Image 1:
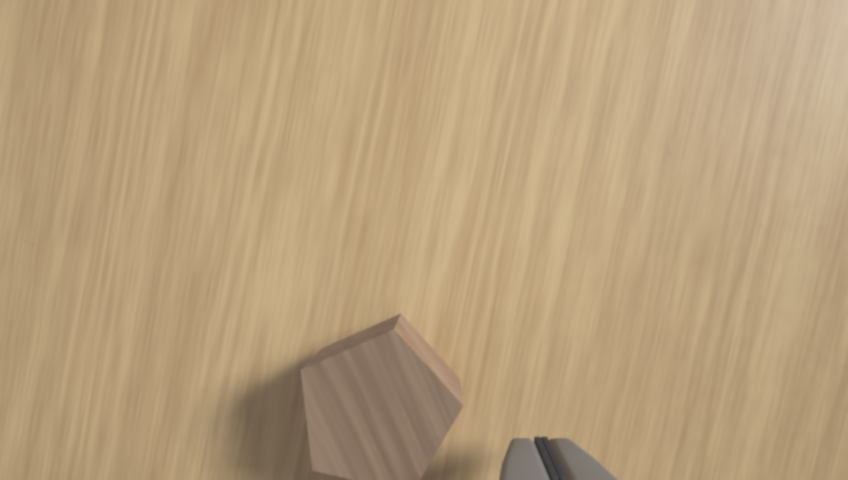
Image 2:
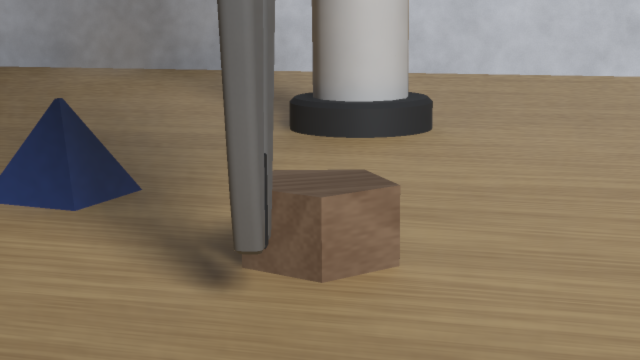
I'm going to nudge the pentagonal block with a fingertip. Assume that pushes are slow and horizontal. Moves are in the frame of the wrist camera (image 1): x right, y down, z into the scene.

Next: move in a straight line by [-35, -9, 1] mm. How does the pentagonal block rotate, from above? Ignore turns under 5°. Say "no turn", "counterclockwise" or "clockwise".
no turn

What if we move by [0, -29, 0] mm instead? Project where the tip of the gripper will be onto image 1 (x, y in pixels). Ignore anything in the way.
[540, 356]

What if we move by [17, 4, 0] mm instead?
[596, 461]

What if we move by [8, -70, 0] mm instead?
[564, 223]
